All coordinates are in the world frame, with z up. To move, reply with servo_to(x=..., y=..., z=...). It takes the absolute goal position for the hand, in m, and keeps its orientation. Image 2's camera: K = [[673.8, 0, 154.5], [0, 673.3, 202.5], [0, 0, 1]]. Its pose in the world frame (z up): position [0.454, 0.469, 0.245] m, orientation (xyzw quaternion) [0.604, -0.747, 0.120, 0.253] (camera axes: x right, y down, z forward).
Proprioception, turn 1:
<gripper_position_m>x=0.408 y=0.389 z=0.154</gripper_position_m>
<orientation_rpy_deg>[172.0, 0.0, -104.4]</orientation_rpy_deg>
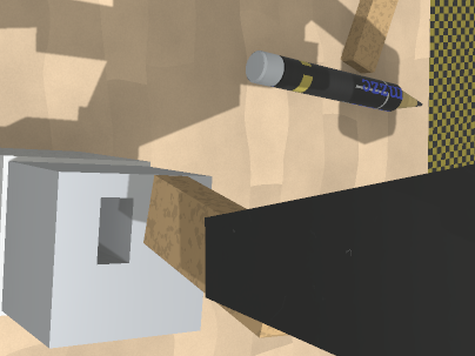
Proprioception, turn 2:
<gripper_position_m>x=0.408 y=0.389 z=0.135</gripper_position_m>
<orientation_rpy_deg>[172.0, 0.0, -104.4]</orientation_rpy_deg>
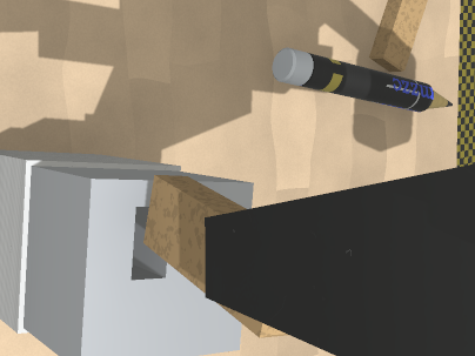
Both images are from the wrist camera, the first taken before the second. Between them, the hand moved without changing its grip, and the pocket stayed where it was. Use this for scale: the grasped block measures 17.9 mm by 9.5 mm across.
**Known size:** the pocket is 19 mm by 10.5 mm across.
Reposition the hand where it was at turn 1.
servo_to(x=0.408, y=0.389, z=0.154)
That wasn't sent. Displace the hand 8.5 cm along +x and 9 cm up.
servo_to(x=0.493, y=0.389, z=0.225)
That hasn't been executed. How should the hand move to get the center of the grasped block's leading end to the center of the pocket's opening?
servo_to(x=0.399, y=0.392, z=0.132)
